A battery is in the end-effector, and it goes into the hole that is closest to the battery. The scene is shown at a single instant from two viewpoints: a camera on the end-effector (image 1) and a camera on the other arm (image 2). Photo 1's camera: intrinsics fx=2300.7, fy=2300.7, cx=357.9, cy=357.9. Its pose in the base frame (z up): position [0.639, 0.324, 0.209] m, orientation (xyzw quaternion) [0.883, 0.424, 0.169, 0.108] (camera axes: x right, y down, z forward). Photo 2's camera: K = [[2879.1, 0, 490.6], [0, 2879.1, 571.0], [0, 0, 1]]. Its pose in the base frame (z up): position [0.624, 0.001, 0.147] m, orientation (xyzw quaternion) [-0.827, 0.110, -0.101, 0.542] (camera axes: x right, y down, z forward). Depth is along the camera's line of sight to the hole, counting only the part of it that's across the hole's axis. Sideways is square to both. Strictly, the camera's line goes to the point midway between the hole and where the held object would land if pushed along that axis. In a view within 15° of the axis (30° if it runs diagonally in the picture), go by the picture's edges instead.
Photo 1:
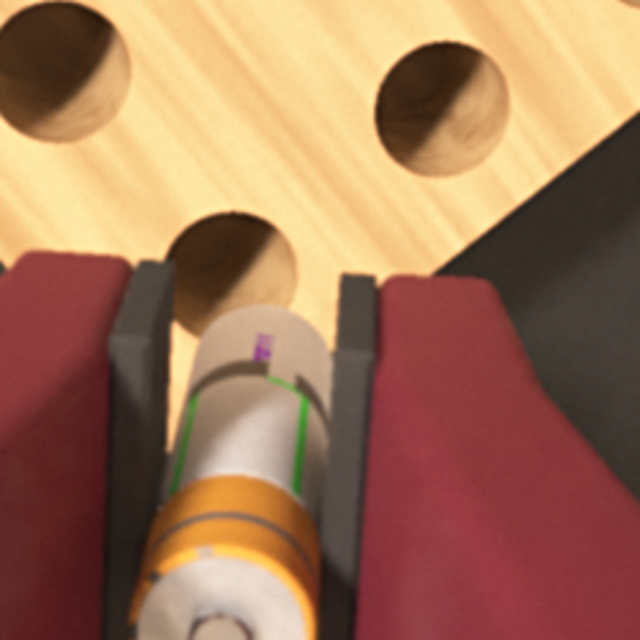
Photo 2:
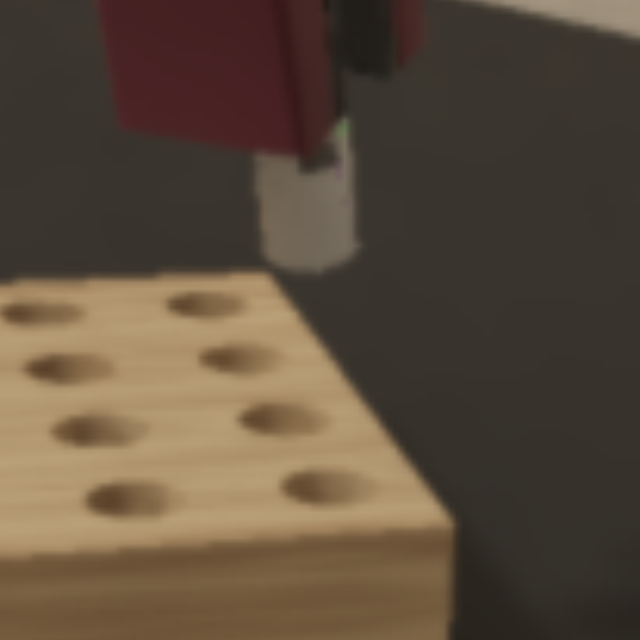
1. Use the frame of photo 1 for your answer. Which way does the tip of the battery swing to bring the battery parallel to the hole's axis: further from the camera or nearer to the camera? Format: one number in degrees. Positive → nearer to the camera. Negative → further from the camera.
6
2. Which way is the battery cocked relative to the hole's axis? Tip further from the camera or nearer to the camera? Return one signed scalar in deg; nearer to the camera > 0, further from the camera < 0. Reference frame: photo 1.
-6
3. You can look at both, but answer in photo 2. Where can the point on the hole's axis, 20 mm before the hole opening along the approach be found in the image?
(334, 327)
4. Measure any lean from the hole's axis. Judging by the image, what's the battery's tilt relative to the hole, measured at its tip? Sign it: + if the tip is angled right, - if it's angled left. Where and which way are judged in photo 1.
11°
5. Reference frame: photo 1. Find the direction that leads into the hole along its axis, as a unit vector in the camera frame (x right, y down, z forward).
[-0.21, -0.33, 0.92]
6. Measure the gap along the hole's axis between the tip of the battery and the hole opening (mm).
30 mm
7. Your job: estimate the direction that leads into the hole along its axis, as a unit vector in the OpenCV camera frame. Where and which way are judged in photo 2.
[-0.05, 0.92, 0.39]
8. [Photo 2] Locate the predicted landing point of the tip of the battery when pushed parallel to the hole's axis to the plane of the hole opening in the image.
(304, 489)
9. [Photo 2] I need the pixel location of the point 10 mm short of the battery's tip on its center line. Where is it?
(304, 172)
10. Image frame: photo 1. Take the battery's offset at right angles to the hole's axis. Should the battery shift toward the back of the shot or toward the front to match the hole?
Toward the back
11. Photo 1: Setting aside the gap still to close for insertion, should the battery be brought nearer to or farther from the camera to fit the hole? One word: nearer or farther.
farther
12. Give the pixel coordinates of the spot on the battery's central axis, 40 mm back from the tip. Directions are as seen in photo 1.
(226, 603)
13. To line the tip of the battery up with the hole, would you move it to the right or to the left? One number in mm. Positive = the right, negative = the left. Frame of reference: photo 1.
1
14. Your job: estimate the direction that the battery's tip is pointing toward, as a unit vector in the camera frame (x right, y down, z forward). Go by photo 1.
[0.01, -0.33, 0.94]
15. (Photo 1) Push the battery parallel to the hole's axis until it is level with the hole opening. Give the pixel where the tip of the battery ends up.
(205, 253)
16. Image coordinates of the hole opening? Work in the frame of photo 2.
(329, 487)
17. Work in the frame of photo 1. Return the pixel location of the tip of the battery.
(263, 369)
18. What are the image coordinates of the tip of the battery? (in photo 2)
(310, 250)
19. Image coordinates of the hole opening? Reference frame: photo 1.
(229, 278)
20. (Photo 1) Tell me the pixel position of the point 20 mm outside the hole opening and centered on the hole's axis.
(269, 354)
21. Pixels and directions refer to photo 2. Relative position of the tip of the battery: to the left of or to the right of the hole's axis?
left
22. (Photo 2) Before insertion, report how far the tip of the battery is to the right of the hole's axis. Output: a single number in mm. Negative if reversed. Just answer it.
-3
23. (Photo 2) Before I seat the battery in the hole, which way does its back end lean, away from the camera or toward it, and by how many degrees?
Toward the camera, by 12 degrees.
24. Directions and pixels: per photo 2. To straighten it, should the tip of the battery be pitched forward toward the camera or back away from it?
The tip should be pitched forward toward the camera.
